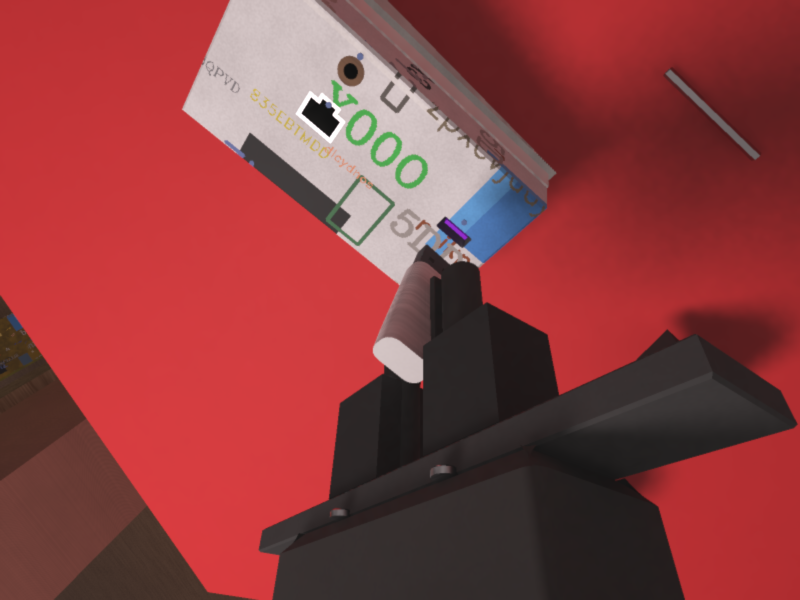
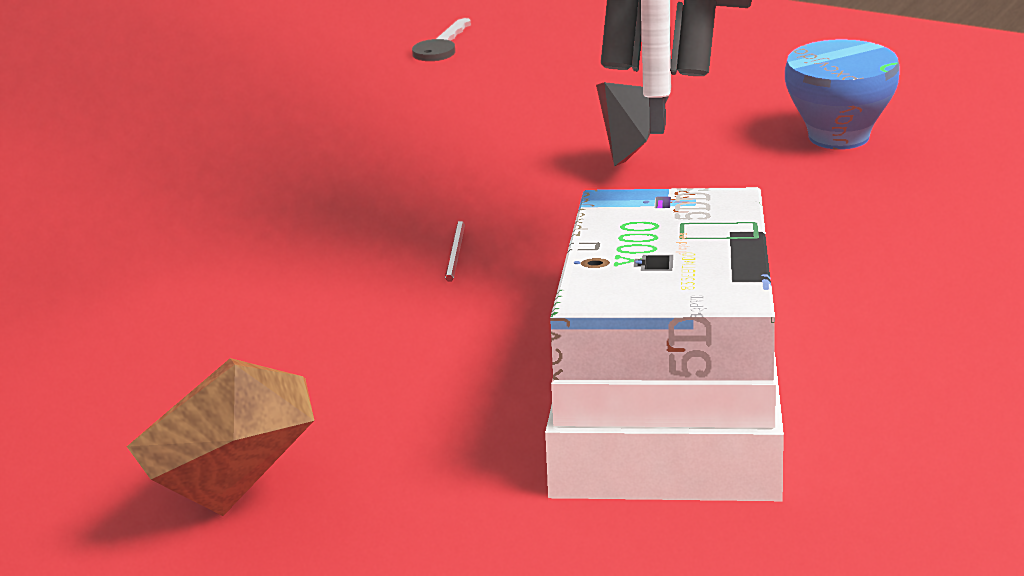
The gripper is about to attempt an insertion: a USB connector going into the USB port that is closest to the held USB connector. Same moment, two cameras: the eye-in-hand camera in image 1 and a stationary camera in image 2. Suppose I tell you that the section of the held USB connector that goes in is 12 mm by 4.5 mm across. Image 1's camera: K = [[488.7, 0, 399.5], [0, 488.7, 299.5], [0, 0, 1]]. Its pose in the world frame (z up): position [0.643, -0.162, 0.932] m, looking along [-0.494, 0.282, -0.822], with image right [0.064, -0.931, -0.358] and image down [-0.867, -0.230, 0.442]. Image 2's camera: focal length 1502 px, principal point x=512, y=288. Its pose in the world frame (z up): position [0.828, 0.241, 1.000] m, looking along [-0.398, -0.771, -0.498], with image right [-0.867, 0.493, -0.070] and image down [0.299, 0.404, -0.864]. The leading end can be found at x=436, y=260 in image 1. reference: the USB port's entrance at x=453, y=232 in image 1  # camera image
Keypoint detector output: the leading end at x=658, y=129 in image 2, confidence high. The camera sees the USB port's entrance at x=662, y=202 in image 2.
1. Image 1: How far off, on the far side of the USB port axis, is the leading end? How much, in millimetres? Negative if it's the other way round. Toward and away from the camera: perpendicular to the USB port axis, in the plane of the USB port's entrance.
-2.1
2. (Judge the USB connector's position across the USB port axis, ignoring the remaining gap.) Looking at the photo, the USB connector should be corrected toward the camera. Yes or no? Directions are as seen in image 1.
No
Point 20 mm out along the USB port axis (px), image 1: x=444, y=260
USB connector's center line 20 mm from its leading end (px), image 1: x=424, y=296
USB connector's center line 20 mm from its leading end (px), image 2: x=656, y=67
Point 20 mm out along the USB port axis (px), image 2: x=661, y=143
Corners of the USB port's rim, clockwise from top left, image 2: x=655, y=196, x=671, y=196, x=670, y=208, x=654, y=208
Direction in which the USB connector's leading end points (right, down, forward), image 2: [0.05, 0.94, 0.35]
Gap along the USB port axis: 25.5 mm
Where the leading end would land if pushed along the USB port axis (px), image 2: x=659, y=205
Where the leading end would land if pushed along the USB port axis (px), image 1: x=449, y=225
